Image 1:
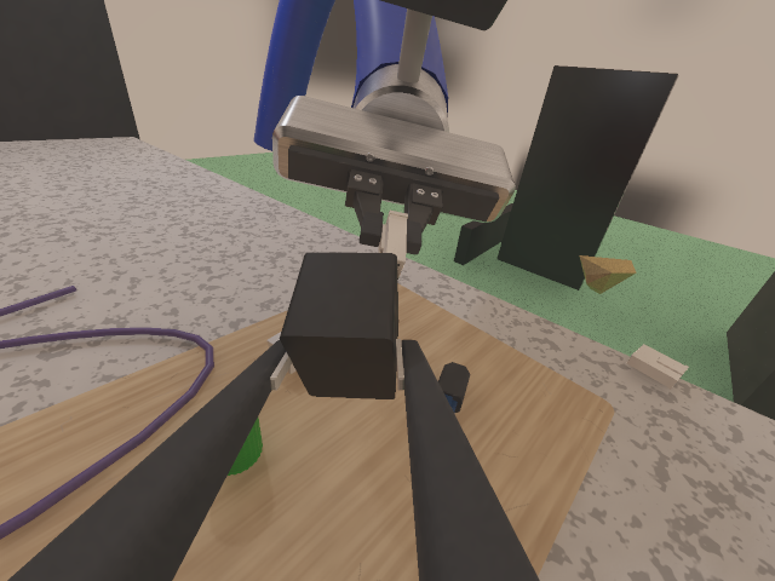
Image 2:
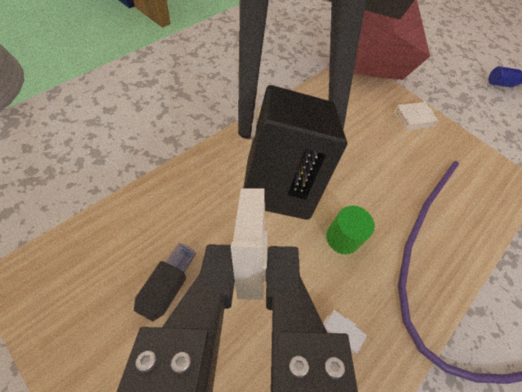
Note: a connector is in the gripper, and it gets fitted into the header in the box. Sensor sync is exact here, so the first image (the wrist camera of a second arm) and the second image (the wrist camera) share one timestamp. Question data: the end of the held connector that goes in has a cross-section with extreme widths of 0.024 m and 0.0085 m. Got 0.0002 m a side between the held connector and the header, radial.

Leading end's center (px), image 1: (389, 276)
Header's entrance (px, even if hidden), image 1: (341, 286)
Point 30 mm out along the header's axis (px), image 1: (350, 236)
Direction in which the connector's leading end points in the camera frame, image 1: [-0.05, 0.80, -0.59]
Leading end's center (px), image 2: (253, 213)
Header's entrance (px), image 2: (305, 176)
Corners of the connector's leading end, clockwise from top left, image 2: (240, 188), (264, 188), (265, 235), (244, 235)
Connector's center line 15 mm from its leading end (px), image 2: (251, 240)
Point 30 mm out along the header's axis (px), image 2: (311, 228)
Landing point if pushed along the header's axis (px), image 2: (256, 187)
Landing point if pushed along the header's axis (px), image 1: (387, 304)
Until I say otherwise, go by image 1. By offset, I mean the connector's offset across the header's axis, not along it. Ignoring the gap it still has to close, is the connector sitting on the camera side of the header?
No
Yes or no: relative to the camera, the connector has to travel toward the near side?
Yes
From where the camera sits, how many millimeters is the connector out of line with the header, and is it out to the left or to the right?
19.9 mm, to the right
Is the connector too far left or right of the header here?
right
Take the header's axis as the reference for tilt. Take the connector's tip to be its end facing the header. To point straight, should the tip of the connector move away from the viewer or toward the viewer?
toward
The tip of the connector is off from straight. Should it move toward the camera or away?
toward
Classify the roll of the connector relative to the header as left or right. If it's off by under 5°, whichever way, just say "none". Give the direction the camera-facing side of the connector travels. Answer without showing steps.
Right
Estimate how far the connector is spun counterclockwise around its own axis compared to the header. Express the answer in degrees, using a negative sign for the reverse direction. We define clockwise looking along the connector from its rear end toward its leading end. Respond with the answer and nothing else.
15.3
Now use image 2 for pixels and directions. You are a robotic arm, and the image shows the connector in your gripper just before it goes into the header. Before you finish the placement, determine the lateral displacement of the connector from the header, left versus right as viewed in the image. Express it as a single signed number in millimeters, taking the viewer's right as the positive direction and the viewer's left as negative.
-20.8 mm
